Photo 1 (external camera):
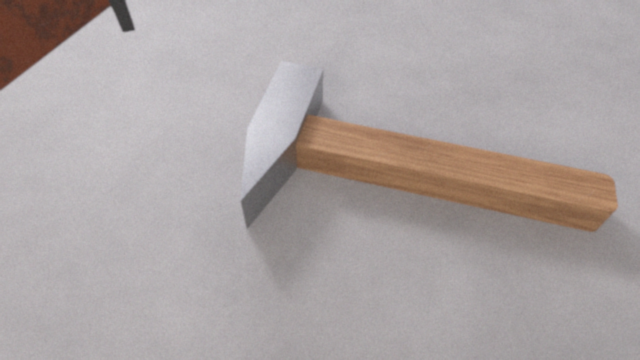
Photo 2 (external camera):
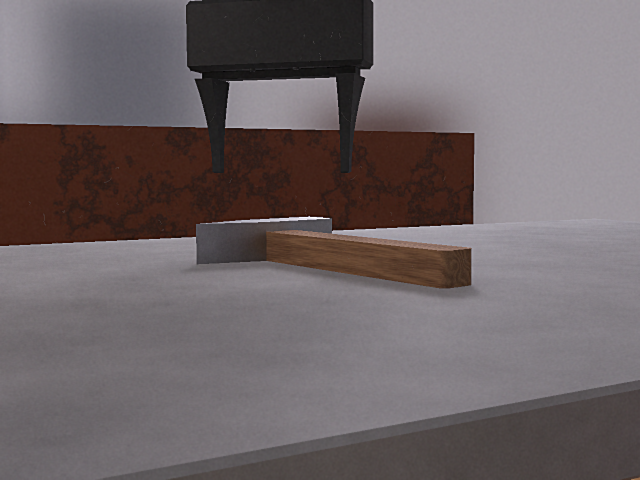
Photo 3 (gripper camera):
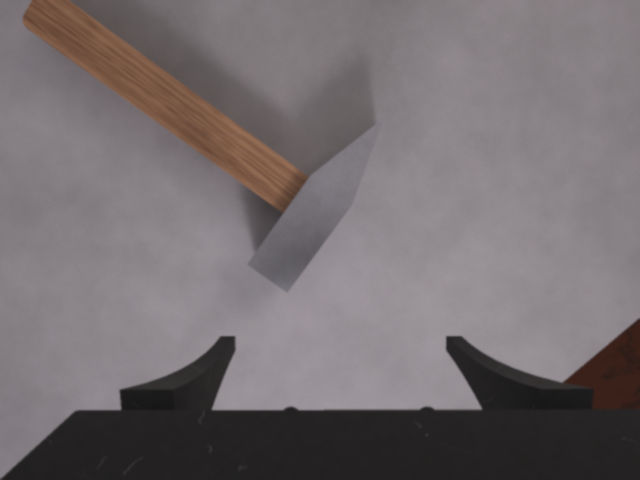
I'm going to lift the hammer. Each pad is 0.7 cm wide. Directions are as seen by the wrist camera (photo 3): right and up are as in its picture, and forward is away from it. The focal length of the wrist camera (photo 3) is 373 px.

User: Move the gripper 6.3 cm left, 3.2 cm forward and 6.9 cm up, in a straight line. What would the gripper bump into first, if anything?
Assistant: The hammer

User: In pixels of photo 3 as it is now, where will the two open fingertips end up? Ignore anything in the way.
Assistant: (133, 198) and (310, 198)
